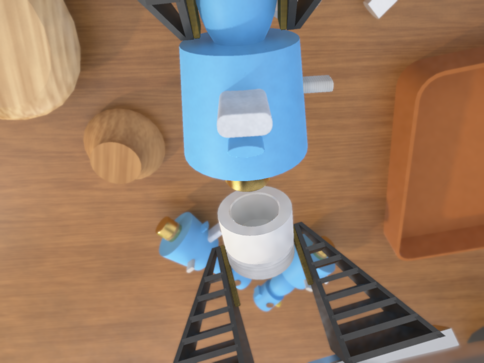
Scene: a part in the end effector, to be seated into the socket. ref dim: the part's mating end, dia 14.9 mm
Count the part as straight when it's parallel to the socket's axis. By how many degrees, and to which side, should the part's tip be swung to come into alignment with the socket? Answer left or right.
4 degrees, right
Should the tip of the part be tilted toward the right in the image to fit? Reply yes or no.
yes
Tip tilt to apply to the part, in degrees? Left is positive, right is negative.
-4°
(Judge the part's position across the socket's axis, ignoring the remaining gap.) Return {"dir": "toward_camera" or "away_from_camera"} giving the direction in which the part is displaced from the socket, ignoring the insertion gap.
{"dir": "away_from_camera"}
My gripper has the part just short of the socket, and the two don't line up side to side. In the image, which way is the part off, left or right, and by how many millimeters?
Left, 0.8 mm
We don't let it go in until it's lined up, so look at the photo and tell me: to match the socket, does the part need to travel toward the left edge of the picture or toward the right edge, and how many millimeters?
Toward the right edge, 0.8 mm
